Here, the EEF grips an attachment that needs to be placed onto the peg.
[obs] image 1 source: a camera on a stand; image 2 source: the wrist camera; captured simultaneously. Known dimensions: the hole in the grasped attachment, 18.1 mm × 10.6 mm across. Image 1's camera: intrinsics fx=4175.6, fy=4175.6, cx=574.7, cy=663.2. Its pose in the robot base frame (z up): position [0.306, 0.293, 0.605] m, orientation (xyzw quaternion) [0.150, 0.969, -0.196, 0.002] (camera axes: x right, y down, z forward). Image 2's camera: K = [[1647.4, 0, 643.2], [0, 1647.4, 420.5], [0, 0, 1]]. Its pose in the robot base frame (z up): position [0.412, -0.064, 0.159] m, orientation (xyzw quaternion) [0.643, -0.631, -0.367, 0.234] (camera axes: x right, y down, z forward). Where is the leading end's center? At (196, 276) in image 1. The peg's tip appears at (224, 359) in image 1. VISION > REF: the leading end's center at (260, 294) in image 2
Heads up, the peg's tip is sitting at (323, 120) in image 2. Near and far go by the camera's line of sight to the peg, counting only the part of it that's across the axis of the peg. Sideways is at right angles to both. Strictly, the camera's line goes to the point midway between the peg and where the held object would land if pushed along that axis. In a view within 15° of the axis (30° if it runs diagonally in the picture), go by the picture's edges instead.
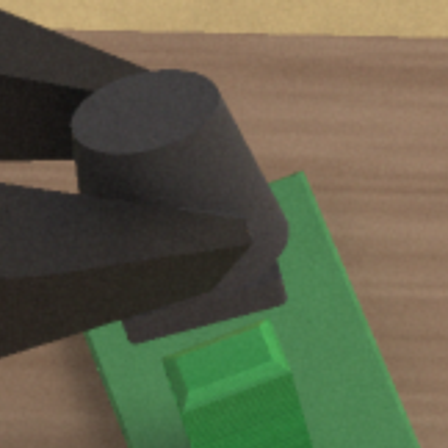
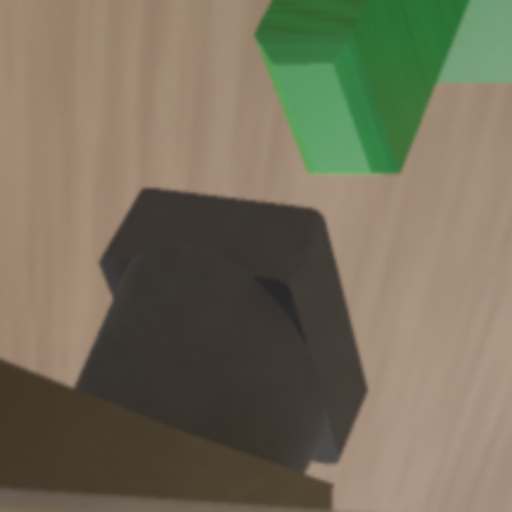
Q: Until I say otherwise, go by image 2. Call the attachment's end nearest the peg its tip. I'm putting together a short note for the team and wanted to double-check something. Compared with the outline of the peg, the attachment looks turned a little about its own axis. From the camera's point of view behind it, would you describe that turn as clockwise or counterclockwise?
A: Clockwise
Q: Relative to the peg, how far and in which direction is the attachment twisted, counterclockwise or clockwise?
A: It's twisted 6.5° clockwise.
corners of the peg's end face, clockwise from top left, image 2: (272, 64), (332, 63), (371, 173), (314, 172)
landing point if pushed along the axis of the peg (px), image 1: (219, 350)
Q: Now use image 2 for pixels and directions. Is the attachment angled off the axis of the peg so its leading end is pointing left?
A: no
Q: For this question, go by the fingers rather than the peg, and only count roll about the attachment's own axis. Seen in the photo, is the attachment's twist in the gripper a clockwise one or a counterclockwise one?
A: It's a clockwise twist.
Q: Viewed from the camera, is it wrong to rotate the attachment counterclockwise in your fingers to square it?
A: No
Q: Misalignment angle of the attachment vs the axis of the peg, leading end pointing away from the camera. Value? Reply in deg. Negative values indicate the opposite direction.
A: -1.0
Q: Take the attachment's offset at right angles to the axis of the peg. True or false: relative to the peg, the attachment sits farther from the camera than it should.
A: False
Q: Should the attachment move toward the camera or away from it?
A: away
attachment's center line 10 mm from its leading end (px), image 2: (219, 378)
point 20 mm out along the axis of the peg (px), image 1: (205, 298)
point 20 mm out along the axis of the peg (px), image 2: (258, 263)
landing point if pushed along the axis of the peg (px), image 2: (339, 119)
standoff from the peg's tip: 24.1 mm
